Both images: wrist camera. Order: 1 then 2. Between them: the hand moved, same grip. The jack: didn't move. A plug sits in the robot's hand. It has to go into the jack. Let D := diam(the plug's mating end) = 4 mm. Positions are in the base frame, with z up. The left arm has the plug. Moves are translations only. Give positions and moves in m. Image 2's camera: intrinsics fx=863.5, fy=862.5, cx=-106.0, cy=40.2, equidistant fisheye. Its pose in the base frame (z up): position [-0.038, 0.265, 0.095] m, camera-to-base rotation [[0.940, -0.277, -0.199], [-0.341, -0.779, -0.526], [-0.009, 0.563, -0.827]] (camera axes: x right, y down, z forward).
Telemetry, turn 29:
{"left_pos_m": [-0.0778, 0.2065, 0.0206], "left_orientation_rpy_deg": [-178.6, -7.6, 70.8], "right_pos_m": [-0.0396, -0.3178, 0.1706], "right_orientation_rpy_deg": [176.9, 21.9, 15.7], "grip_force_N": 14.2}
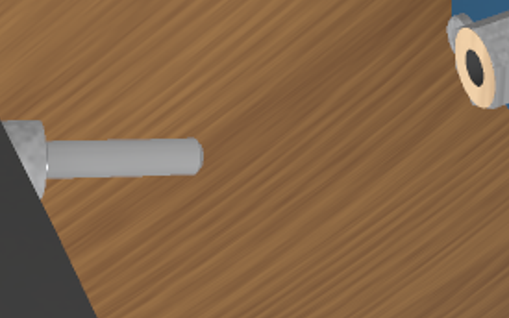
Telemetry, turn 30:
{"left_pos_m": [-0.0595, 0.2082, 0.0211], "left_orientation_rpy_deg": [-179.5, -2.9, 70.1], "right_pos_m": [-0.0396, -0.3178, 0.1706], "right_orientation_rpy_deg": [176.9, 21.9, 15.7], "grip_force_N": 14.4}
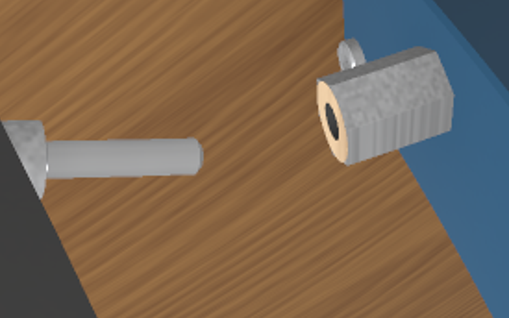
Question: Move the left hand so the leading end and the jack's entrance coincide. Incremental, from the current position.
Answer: [0.0156, 0.0001, 0.0011]
